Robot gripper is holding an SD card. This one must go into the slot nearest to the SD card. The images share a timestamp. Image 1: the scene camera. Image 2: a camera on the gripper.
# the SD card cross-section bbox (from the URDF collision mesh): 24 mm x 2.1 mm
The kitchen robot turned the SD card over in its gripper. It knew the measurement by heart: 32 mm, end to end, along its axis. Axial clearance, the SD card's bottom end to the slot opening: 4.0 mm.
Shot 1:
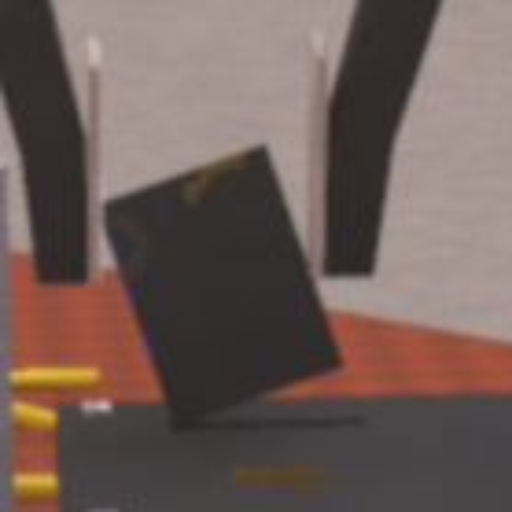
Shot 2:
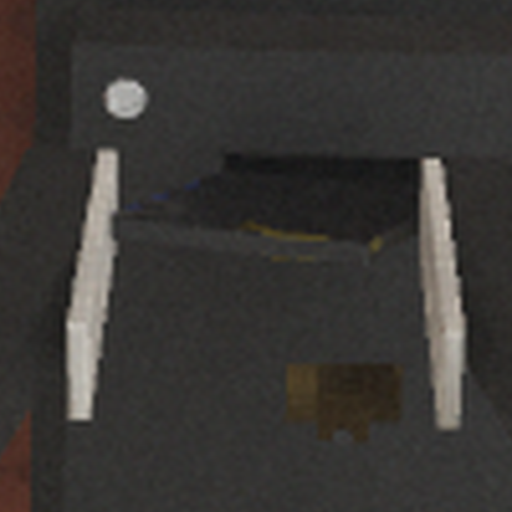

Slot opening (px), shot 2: (352, 174)
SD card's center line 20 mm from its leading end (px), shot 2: (276, 220)
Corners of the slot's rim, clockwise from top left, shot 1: (171, 422), (361, 417), (363, 424), (172, 429)
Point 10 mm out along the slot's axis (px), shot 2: (354, 202)
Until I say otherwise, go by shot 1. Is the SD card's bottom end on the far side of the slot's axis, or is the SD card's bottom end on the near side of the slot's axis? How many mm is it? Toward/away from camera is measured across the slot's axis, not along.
0.6 mm to the near side
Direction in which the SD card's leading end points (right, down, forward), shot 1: [0.35, 0.93, 0.12]
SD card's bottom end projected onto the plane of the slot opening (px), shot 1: (258, 424)
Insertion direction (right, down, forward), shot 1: [0.06, 0.95, 0.29]
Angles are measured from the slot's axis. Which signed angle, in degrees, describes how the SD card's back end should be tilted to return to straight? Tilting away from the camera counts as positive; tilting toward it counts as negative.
-6°
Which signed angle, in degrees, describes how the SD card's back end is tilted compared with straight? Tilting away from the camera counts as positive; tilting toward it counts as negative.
+6°
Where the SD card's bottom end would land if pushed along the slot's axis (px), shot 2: (340, 179)
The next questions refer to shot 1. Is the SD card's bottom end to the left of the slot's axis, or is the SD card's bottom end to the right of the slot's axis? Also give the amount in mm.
1.1 mm left
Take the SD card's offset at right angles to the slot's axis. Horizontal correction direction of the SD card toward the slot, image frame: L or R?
R
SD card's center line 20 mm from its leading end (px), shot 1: (209, 257)
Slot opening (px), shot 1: (267, 423)
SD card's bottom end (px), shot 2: (341, 190)
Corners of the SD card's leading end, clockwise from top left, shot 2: (227, 169), (460, 188), (459, 208), (226, 189)
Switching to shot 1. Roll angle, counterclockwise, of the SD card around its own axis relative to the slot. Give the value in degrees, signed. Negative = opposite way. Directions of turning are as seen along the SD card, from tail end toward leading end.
0
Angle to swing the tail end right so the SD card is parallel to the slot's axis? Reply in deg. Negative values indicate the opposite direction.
19
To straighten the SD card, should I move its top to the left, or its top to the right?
Top to the right
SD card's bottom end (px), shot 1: (258, 396)
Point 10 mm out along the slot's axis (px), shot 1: (266, 351)
